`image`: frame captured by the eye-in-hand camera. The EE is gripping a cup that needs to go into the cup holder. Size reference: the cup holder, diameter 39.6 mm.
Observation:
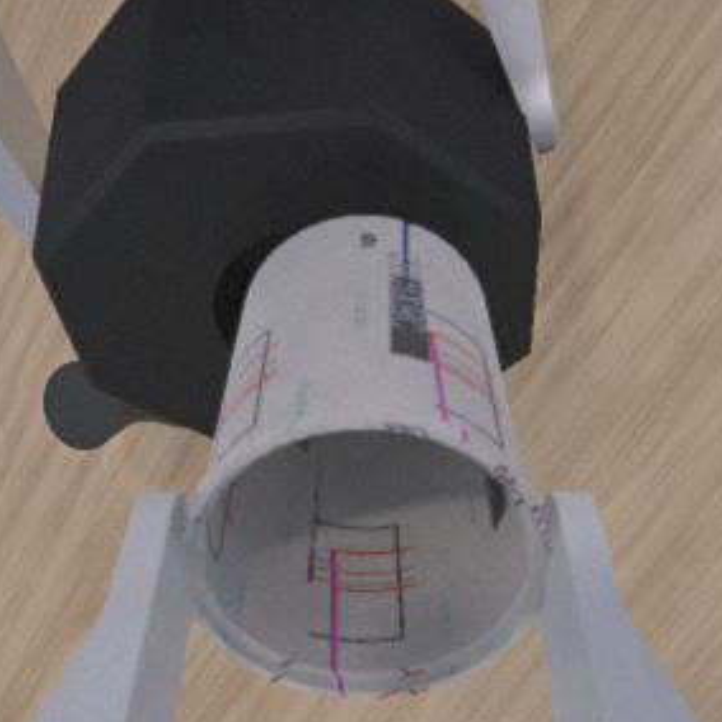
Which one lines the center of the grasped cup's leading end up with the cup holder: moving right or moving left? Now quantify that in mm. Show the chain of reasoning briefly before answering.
Leading end at (365,329), cup holder at (333,311)
Gap along the axis ≈ 15.9 mm
Pushed straight in, it lands at (361,249)
Its miss has a component of 29.8 px right
Scale that way ≈ 6.3 px/mm
Offset = 29.8 / 6.3 = 4.7 mm
Final answer: 4.7 mm left
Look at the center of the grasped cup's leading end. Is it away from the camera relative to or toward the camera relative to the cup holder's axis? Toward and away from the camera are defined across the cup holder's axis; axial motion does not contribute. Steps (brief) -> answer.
Leading end at (365,329), cup holder at (333,311)
Gap along the axis ≈ 15.9 mm
Pushed straight in, it lands at (361,249)
Its miss has a component of 61.2 px toward the camera
Scale that way ≈ 4.36 px/mm
Offset = 61.2 / 4.36 = 14.0 mm
Final answer: toward
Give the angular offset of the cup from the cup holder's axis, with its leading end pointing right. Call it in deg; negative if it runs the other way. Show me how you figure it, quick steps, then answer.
Leading end at (365,329)
50 mm back along its center line: (365,558)
If it were straight, that would be at (377,640)
The difference has a component of 11.3 px left
At about 8.39 px/mm, that's 11.3 / 8.39 = 1.3 mm
Its rear end leans asin(1.3 / 50) = 1° that way, so its leading end points right
Final answer: 1
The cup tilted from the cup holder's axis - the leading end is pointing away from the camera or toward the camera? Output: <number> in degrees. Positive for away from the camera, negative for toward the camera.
19
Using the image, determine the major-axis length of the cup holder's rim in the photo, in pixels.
241
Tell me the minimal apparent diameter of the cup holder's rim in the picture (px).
161
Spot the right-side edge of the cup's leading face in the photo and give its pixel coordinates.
(486,327)
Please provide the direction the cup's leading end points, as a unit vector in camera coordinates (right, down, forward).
[0.00, -0.66, 0.75]
